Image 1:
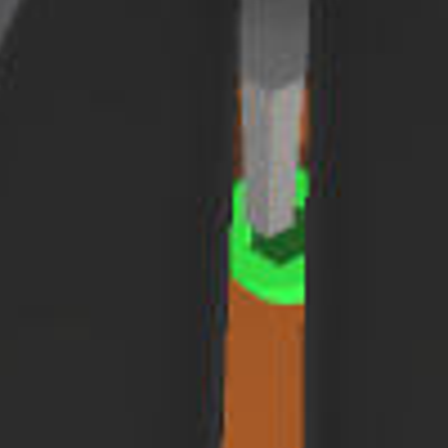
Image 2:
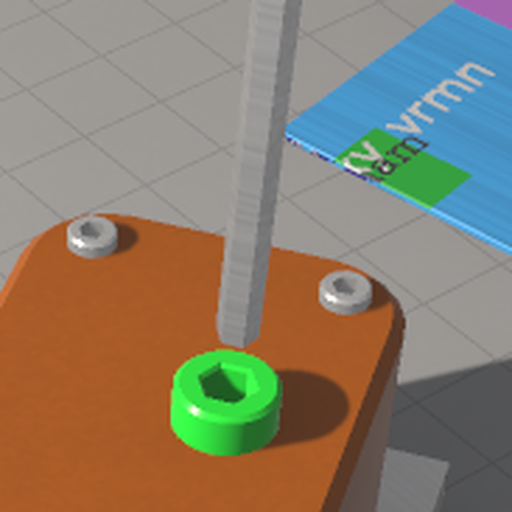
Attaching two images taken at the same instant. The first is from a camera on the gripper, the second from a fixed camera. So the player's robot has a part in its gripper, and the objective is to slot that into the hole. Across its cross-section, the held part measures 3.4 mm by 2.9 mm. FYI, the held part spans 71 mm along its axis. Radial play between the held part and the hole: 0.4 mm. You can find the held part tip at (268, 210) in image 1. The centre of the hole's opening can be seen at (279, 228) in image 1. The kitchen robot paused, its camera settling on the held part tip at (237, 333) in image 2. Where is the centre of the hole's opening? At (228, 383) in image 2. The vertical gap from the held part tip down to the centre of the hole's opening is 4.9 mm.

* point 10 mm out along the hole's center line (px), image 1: (260, 202)
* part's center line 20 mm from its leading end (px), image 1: (271, 139)
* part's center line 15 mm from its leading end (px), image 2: (254, 190)
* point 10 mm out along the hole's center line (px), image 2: (238, 280)
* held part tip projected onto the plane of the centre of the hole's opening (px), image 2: (232, 383)
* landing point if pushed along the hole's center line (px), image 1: (278, 223)
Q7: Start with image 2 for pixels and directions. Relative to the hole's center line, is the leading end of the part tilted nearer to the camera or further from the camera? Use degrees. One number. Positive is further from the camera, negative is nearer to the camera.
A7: 7
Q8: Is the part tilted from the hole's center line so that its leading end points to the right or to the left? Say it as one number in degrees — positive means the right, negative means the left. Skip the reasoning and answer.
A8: -1
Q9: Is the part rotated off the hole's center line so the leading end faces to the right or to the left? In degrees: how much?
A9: 1° left
